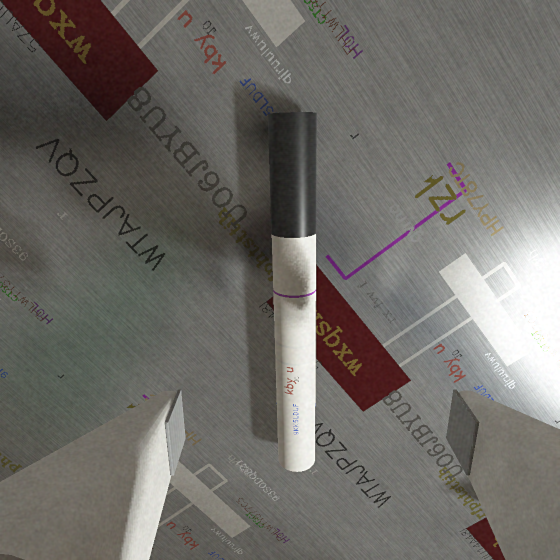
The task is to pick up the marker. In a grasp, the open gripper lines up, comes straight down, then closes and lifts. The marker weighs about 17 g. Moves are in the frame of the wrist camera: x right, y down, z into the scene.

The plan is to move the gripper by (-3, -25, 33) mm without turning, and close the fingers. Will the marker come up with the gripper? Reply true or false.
false
